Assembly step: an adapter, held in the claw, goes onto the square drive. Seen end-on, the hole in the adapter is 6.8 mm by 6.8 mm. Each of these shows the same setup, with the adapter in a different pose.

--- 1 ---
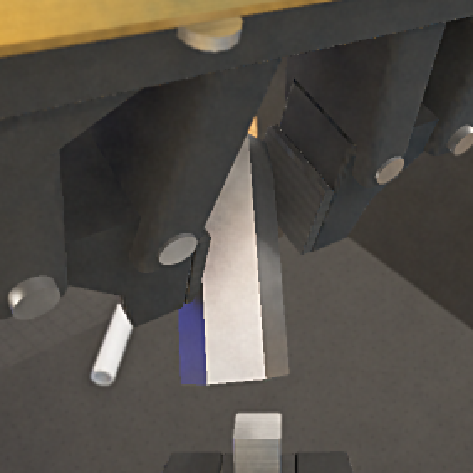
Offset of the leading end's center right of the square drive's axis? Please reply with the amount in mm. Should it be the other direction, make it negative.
-3.0
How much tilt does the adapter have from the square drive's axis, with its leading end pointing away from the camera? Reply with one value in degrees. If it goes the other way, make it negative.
-25
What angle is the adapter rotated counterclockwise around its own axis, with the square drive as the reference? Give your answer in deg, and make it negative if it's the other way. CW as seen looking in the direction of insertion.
6
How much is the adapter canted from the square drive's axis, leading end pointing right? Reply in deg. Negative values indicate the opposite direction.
3
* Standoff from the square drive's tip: 6.3 mm

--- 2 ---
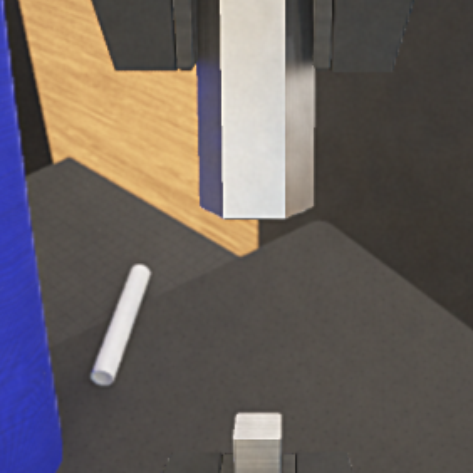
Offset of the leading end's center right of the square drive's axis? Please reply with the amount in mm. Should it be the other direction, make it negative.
0.0
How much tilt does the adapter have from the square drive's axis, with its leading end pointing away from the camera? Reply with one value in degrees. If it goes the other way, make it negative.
0
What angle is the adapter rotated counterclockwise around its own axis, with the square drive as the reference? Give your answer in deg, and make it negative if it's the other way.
0
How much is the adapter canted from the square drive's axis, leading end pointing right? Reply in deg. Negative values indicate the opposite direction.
0
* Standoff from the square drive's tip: 30.7 mm

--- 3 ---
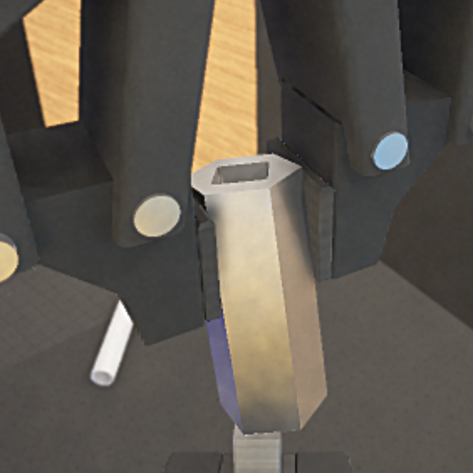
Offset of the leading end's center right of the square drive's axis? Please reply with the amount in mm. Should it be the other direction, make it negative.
2.2
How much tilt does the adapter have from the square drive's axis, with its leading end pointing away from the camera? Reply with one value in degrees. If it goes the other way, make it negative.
9
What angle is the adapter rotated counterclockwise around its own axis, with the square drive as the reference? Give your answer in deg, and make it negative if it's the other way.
-1
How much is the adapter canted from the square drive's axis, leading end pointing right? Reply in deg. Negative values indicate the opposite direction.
7
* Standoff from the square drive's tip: 3.4 mm

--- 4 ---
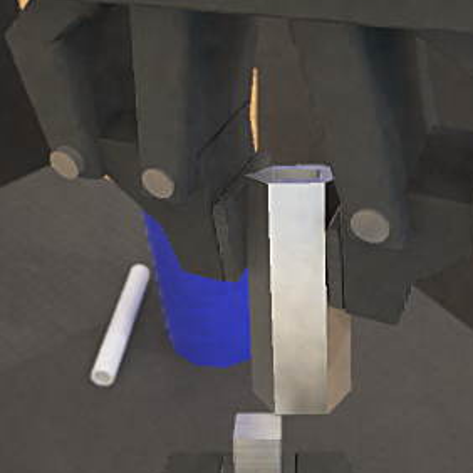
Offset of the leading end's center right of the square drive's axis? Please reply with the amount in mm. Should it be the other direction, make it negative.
6.3
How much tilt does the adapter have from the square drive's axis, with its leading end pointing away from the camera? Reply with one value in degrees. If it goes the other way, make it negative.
1
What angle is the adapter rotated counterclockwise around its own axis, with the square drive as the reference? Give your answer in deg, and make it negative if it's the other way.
-2
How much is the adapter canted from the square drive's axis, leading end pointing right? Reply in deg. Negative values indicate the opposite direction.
2
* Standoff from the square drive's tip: 0.3 mm
